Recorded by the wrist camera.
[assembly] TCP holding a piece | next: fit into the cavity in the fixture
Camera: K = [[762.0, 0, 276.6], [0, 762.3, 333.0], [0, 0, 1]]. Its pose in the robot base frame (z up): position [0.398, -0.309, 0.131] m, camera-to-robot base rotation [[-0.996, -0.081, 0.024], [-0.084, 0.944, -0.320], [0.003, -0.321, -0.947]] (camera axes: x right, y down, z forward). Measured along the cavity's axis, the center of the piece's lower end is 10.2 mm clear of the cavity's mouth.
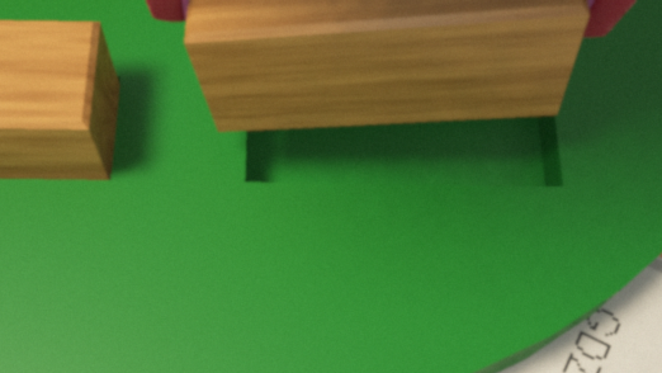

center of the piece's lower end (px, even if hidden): (381, 74)
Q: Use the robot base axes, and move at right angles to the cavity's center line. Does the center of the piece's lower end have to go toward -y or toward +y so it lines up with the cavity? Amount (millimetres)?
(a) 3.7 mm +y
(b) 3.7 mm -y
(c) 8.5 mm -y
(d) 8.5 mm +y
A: a
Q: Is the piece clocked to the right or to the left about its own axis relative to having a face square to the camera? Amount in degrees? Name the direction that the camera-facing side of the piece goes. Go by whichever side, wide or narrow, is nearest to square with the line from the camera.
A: 1.4° left
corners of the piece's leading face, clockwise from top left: (232, 39), (540, 18), (549, 113), (225, 130)
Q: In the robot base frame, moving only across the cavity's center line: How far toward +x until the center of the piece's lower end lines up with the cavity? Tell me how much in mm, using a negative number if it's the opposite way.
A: -5.1
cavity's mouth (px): (401, 130)
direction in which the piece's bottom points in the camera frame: [0.15, 0.33, 0.93]
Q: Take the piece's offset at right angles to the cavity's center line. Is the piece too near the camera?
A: No
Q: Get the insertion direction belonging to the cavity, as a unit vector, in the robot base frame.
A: [0.00, 0.00, -1.00]
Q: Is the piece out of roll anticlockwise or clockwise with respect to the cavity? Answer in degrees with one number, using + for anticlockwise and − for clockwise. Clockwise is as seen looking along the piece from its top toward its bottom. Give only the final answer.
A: -1.6
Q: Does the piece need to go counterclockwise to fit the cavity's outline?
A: Yes
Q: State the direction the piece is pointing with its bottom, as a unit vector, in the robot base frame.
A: [-0.15, 0.00, -0.99]
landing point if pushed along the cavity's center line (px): (374, 110)
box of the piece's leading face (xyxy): [225, 18, 549, 130]
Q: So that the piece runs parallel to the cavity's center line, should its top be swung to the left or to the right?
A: right
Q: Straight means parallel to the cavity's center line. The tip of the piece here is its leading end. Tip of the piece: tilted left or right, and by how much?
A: Right by 8.6°
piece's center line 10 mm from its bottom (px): (380, 33)
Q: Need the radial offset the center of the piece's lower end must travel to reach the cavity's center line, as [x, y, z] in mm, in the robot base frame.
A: [-5.1, 3.7, 0.0]
